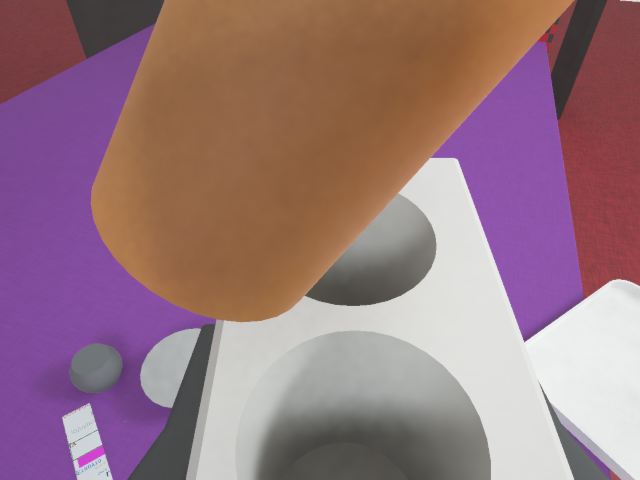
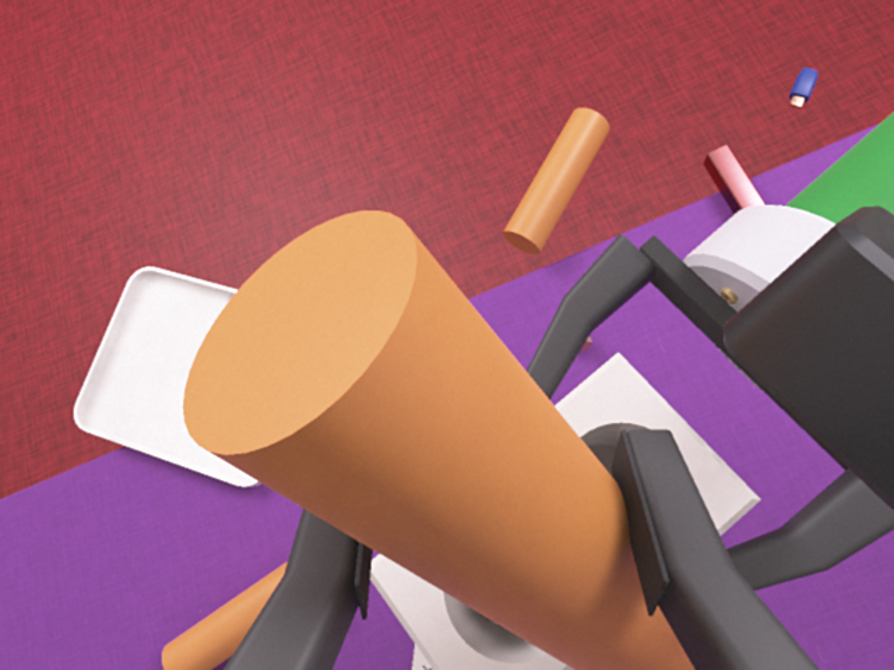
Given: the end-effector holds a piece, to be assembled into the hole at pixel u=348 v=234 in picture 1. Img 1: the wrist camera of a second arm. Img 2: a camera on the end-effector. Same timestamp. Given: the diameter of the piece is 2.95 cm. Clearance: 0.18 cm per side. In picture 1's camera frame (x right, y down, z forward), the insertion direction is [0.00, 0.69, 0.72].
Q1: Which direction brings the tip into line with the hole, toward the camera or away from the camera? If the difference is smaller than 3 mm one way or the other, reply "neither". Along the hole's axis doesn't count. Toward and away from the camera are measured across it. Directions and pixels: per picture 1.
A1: Away

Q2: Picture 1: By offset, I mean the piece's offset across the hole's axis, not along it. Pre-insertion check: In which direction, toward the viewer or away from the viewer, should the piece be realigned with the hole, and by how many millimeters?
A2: Away from the viewer, 16.6 mm

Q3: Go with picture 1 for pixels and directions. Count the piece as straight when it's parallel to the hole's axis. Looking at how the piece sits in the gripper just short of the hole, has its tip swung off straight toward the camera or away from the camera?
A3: Its tip has swung 4° toward the camera.

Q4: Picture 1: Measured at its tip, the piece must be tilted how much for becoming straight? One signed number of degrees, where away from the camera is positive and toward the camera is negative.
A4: +4°
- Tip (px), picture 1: [214, 224]
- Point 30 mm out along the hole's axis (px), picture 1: [358, 86]
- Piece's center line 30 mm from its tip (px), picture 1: [350, 11]
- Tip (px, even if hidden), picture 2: [635, 618]
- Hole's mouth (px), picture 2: [510, 588]
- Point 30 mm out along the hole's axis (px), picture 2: [506, 604]
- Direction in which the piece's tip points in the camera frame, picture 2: [0.52, 0.57, 0.63]
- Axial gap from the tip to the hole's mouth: 20.2 mm
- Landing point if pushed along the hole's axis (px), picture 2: [620, 605]
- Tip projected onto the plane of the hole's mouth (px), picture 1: [236, 314]

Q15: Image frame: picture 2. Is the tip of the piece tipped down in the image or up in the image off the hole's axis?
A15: Down
